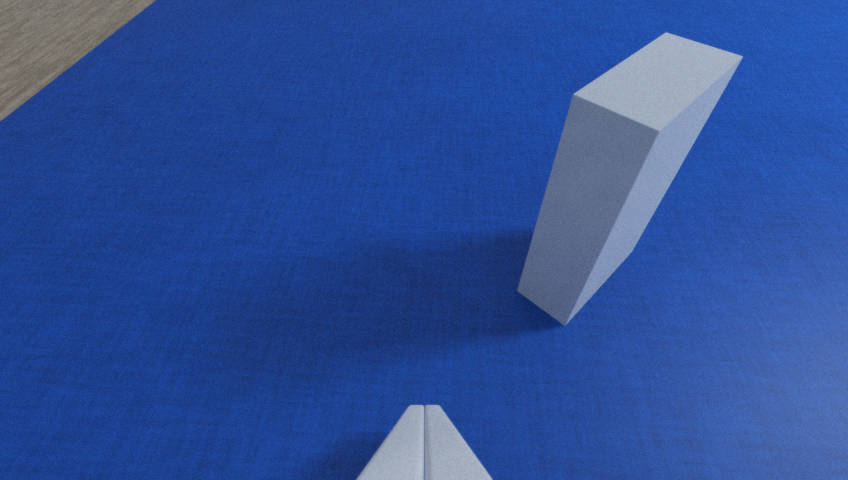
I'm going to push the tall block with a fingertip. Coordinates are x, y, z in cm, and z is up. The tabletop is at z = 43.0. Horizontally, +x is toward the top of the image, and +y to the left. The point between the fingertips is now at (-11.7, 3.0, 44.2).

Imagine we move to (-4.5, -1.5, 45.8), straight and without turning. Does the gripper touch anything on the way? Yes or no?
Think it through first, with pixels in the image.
Path of the gripper's tip: (424, 412) to (538, 209)
Height above the table: 1.2 cm to 2.8 cm
After 6.4 cm, a finger hits the tall block at (529, 247).
Answer: Yes
